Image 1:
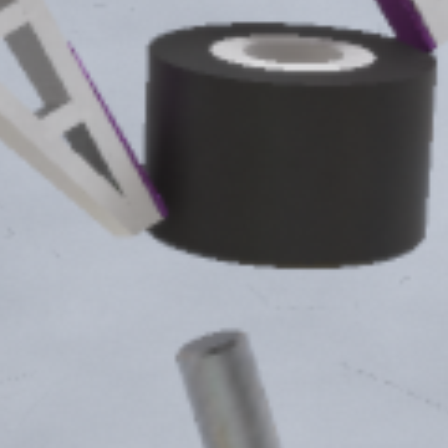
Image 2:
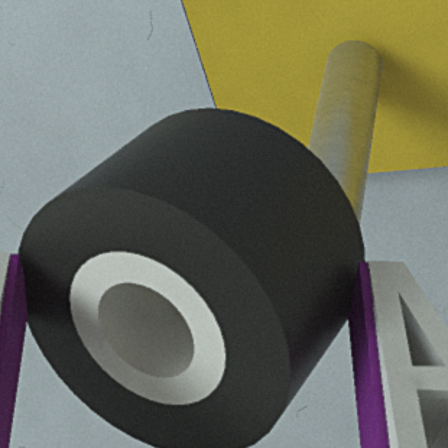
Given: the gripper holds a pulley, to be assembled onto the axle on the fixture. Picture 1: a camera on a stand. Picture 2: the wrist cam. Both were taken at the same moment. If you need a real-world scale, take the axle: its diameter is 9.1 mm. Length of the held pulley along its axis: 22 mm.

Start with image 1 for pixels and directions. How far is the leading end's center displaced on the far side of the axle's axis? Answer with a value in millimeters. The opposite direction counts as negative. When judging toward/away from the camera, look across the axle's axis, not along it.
-4
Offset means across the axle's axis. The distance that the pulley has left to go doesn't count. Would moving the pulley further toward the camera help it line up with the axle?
No
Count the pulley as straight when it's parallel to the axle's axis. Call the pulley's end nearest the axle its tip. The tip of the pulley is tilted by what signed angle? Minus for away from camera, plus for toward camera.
-5°
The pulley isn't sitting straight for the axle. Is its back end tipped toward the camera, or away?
Toward
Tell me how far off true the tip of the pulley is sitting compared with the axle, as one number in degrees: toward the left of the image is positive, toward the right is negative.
19°
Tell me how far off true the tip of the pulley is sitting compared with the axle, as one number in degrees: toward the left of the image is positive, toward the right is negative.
19°
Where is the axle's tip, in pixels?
(209, 341)
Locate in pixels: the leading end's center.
(282, 232)
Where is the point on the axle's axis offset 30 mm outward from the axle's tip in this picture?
(136, 103)
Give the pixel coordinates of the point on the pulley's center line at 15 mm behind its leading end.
(289, 108)
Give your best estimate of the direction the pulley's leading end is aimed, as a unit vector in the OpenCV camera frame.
[-0.05, 0.96, 0.29]
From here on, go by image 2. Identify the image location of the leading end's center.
(237, 235)
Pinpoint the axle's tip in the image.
(324, 233)
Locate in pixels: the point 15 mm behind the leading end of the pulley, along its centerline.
(176, 299)
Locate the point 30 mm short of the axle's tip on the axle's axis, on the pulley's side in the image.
(292, 412)
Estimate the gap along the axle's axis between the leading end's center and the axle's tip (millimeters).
11
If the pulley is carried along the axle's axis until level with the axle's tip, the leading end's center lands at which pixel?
(252, 179)
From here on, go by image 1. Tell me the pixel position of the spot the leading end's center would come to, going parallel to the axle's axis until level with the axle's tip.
(308, 318)
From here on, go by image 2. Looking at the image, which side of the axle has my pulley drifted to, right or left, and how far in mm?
Left, 11 mm
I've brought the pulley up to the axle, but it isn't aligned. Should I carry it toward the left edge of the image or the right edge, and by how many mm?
The right edge, 11 mm
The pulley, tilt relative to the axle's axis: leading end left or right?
Right
